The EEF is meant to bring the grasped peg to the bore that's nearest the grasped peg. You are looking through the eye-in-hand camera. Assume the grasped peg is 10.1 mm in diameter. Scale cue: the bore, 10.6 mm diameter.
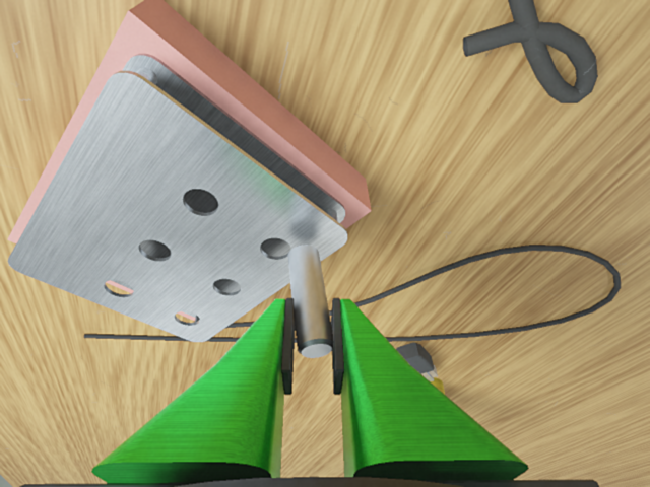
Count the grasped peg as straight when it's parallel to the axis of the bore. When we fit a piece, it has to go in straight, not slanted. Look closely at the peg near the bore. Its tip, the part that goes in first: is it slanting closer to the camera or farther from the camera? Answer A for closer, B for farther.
A
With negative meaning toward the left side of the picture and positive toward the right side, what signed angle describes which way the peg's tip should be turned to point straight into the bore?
+7°
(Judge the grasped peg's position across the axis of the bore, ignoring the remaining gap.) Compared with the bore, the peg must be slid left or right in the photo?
Left
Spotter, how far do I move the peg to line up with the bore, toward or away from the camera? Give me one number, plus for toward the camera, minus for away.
-4.0 mm
